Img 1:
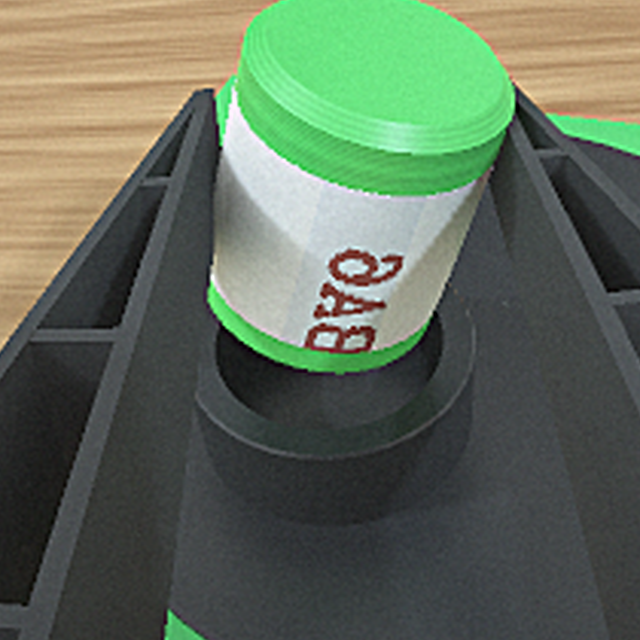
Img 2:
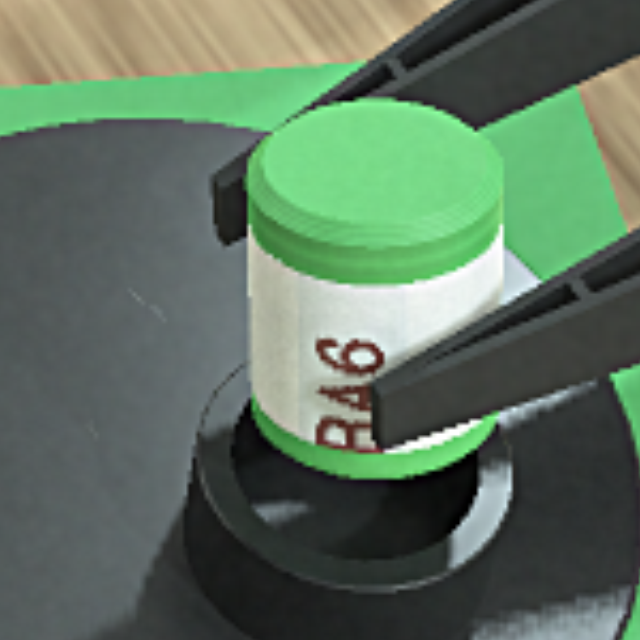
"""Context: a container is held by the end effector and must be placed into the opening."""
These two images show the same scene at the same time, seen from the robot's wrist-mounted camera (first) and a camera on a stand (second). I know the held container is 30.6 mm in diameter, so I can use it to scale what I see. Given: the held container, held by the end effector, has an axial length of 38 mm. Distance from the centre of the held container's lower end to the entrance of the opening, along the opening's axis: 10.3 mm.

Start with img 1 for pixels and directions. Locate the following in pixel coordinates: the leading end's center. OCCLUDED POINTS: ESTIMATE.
(314, 291)
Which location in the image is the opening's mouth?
(328, 339)
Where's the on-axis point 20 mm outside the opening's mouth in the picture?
(317, 233)
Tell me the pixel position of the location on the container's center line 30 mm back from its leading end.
(368, 109)
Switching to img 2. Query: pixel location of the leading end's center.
(375, 413)
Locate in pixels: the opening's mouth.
(355, 459)
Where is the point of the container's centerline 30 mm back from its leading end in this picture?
(374, 215)
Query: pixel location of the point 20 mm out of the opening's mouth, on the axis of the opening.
(377, 360)
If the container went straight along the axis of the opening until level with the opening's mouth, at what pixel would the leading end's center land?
(364, 463)
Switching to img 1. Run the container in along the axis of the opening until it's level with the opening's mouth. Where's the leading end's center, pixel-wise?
(320, 342)
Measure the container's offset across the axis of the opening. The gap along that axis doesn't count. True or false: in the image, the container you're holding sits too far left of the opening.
True
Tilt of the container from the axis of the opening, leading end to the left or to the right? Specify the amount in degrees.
left, 16°
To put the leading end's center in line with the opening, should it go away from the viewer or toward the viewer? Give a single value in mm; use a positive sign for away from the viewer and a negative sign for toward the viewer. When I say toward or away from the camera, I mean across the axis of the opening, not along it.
0
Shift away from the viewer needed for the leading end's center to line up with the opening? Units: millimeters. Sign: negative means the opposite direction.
0
